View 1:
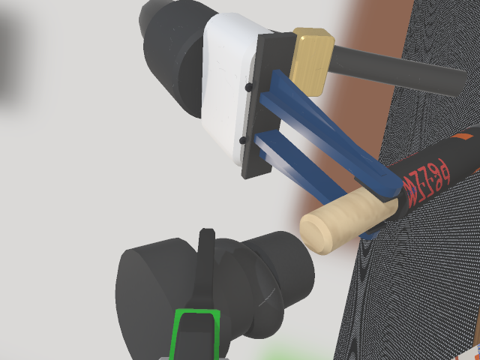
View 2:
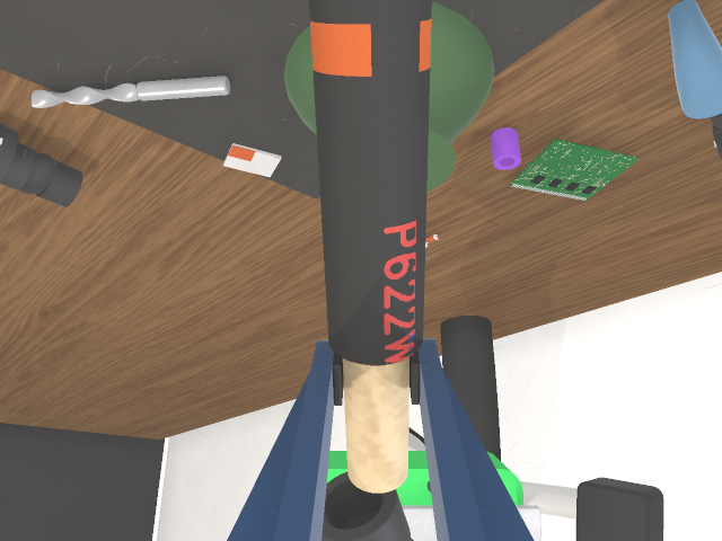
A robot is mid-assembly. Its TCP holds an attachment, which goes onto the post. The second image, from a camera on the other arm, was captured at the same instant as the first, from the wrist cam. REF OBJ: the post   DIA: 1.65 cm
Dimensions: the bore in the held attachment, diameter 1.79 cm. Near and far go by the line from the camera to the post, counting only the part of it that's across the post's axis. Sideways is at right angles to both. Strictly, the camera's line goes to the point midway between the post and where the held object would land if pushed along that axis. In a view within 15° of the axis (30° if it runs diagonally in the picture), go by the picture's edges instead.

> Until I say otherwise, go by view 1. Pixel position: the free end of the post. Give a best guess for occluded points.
[311, 236]
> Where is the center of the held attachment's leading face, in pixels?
[286, 265]
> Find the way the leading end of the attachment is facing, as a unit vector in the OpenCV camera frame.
[0.76, -0.11, 0.64]
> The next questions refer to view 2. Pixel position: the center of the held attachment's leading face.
[353, 502]
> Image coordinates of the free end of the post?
[377, 475]
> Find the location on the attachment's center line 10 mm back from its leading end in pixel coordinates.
[362, 526]
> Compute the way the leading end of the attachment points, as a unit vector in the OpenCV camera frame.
[-0.26, -0.86, -0.45]
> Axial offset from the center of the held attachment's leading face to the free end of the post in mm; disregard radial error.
11.9 mm
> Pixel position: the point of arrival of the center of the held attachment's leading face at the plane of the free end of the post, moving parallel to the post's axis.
[351, 471]
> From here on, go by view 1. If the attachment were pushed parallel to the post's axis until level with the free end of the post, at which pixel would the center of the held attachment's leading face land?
[309, 251]
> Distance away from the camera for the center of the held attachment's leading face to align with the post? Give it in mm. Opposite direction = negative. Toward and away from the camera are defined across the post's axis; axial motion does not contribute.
-5.8
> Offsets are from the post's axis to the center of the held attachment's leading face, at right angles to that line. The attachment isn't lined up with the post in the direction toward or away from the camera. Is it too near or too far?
Too far
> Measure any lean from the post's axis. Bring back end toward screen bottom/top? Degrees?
Toward screen bottom, 5.7°
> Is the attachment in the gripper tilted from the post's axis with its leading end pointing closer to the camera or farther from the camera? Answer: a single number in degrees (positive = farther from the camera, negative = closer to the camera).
12.9
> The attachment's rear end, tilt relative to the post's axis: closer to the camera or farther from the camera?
closer
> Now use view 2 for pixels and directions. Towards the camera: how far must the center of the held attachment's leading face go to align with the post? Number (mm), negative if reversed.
1.6
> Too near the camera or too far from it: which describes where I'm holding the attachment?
Too far from it.
